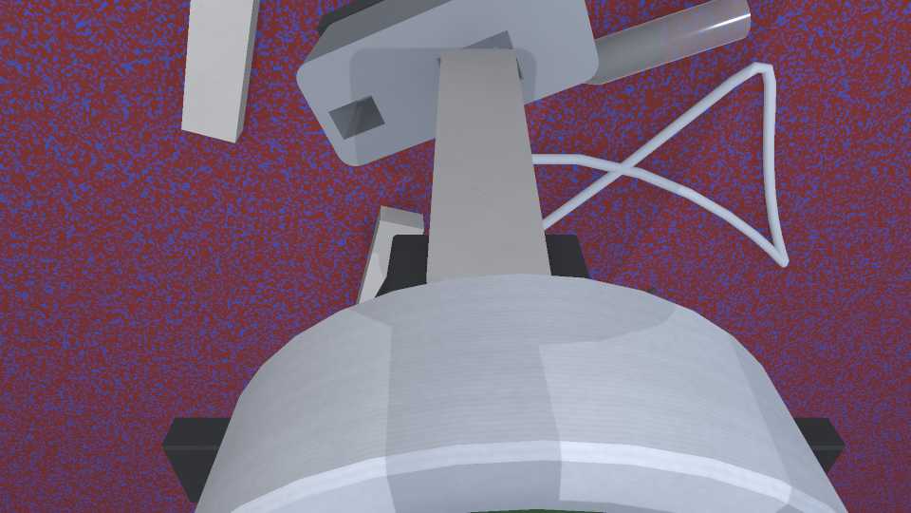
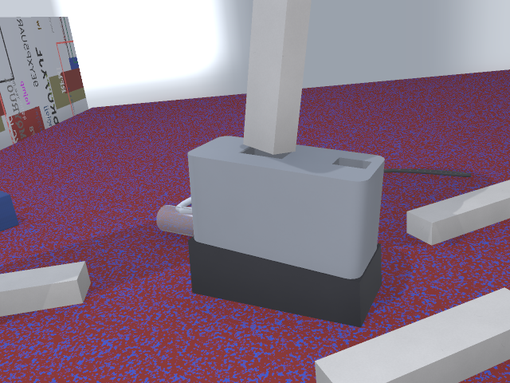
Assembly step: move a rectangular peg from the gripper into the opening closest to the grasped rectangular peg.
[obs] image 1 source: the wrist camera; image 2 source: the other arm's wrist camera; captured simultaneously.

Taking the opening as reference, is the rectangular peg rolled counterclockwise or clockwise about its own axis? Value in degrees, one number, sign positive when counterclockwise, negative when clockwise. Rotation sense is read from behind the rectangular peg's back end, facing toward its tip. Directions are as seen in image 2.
-22
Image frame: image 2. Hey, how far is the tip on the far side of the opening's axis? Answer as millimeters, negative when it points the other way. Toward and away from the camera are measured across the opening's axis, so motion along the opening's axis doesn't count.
-1
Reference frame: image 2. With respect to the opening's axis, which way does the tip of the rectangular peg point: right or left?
Left
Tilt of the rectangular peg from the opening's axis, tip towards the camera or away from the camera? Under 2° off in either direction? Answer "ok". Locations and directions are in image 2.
Towards
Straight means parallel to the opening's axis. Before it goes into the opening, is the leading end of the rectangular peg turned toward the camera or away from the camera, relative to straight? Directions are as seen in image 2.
toward
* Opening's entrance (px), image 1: [480, 69]
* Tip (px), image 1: [477, 72]
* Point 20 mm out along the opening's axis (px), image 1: [482, 87]
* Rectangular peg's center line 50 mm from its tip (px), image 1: [480, 143]
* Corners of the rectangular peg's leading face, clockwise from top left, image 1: [441, 48], [514, 49], [511, 94], [442, 94]
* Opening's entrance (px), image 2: [267, 151]
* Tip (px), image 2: [268, 147]
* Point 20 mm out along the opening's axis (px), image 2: [266, 118]
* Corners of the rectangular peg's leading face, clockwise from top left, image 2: [243, 144], [265, 141], [295, 151], [273, 154]
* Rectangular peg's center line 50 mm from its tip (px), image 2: [276, 62]
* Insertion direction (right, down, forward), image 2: [0.01, 0.92, 0.38]
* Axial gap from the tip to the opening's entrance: 2 mm
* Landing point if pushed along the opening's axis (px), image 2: [269, 151]
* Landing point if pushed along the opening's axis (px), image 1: [477, 70]
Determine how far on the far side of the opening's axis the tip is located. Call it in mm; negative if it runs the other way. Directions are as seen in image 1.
0
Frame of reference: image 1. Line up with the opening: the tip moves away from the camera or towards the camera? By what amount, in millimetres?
0 mm
